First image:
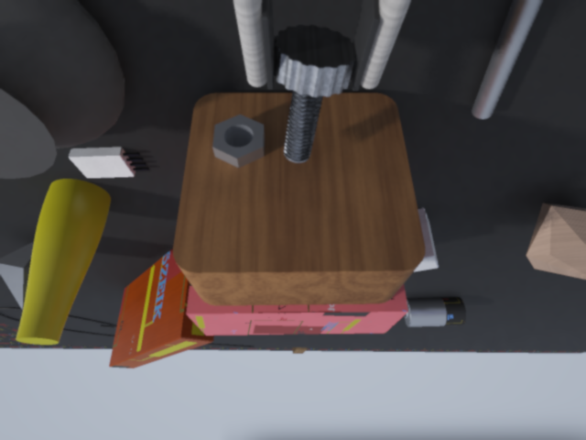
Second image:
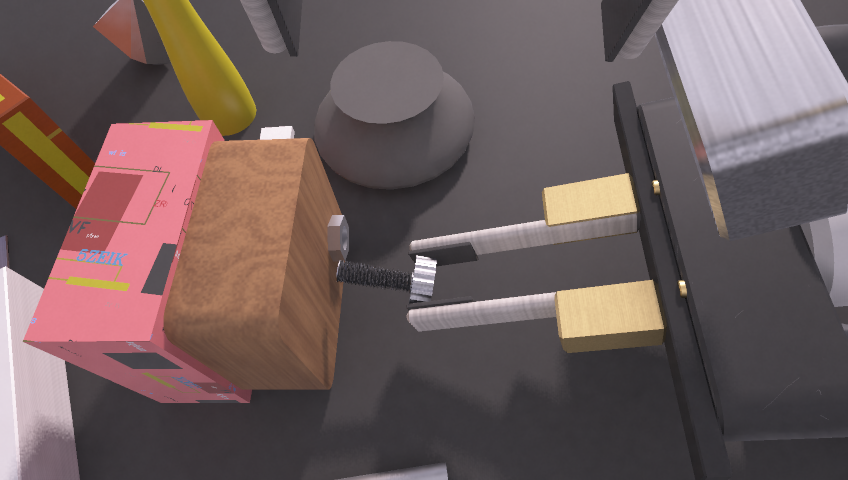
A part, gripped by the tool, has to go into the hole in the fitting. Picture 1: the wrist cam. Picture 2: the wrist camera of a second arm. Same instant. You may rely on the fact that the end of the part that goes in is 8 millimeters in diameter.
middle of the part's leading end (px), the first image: (297,154)
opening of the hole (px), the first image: (238,135)
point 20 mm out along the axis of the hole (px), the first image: (229,83)
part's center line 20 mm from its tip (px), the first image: (307,95)
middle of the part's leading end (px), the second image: (337,270)
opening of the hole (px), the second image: (344,237)
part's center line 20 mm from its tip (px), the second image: (395,280)
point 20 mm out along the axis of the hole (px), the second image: (397,236)
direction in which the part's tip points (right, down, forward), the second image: [-0.99, -0.16, -0.02]
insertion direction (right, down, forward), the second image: [-1.00, 0.02, 0.07]
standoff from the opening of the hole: 0.9 mm
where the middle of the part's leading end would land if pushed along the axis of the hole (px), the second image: (335,270)
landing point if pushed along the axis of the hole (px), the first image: (297,156)

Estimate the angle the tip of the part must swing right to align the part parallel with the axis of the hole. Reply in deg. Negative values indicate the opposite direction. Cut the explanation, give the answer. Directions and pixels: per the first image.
7

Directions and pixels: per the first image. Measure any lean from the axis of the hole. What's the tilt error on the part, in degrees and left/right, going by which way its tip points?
7° left

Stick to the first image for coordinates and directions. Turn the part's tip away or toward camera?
away

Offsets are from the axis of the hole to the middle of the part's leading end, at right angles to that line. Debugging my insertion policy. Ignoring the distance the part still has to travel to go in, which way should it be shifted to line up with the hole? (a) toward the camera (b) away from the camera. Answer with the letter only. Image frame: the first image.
b
